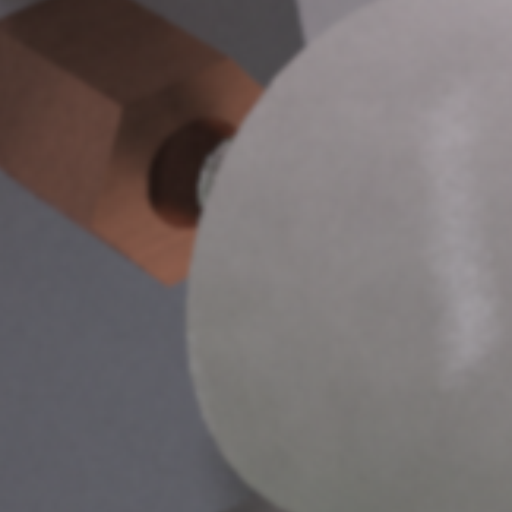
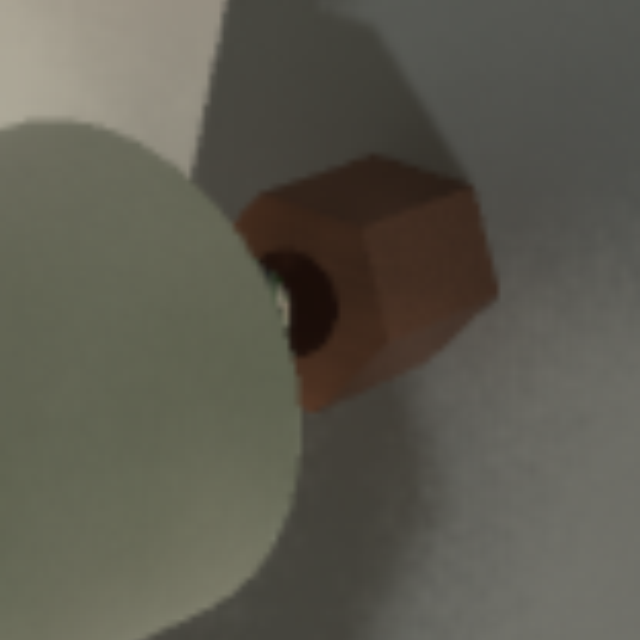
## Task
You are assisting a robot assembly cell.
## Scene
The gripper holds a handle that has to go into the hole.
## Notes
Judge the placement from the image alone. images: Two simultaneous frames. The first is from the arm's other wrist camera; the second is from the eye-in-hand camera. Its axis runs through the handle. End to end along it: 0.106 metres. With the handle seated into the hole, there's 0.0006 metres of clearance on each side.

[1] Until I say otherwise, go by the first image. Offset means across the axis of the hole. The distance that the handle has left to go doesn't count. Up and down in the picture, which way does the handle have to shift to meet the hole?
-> Down

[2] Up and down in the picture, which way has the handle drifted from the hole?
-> Up

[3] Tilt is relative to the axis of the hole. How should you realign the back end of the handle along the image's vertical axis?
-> Tilt it down

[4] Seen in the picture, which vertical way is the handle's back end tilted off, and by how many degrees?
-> Up, 6°

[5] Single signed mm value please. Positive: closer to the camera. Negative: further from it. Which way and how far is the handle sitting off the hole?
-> -1

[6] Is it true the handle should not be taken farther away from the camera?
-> Yes
